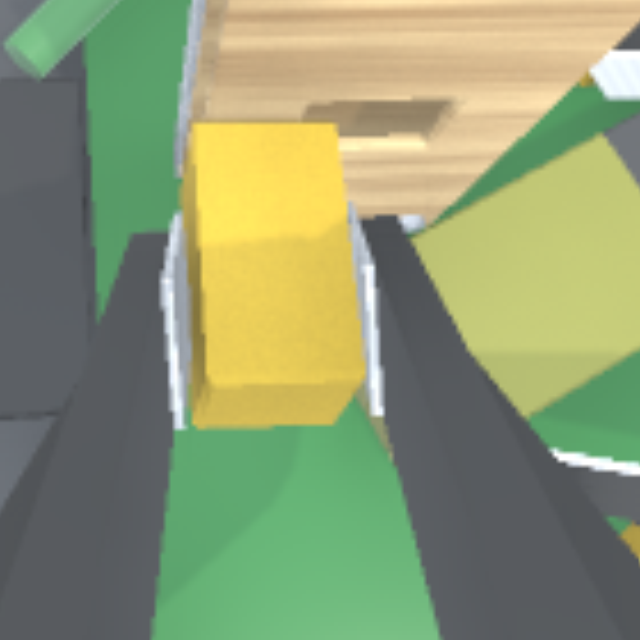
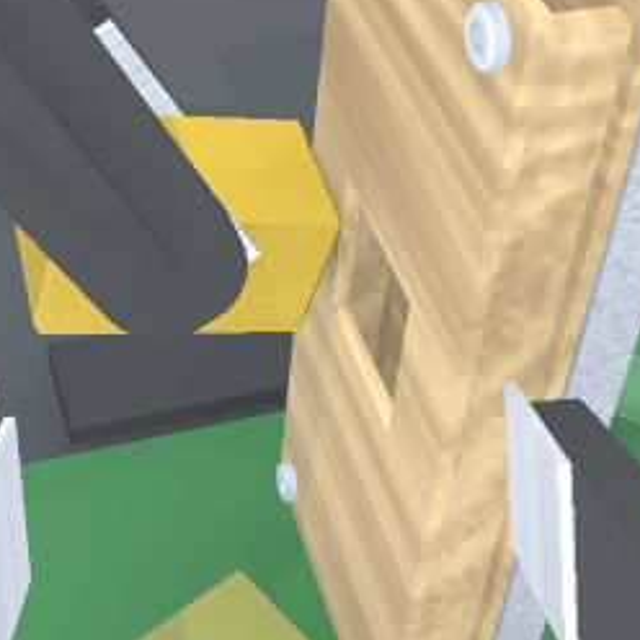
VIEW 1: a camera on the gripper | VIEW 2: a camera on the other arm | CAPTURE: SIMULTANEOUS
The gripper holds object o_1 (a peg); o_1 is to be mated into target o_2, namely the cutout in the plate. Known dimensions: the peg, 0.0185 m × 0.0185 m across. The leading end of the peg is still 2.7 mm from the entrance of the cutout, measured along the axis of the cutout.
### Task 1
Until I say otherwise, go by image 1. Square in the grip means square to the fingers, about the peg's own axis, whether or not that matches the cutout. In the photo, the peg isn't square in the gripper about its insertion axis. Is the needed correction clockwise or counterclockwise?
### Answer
Counterclockwise
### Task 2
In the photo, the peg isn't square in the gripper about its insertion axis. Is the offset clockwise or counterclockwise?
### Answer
Clockwise
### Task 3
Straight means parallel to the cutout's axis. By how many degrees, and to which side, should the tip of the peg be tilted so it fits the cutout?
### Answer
1.5° to the right
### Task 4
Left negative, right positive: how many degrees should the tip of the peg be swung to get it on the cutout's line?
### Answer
1.5°
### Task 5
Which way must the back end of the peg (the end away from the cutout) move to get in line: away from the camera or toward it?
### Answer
Away from the camera
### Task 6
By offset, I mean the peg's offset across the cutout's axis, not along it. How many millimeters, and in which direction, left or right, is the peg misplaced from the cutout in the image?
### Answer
16 mm, left
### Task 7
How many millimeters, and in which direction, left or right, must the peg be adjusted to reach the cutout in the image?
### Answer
16 mm, right
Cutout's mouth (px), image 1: [371, 126]
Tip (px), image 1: [254, 152]
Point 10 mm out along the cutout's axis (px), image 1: [379, 197]
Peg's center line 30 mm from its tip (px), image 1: [273, 371]
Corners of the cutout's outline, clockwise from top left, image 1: [311, 104], [461, 99], [424, 146], [291, 150]
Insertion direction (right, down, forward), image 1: [-0.06, -0.92, 0.38]
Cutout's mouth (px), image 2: [367, 304]
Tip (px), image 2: [303, 225]
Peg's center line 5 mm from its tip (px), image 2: [266, 225]
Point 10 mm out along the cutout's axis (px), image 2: [285, 318]
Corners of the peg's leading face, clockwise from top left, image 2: [304, 130], [343, 224], [303, 321], [268, 227]
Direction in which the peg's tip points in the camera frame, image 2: [0.94, 0.02, 0.33]
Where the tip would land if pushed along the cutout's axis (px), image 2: [324, 222]
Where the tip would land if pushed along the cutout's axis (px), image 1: [253, 133]
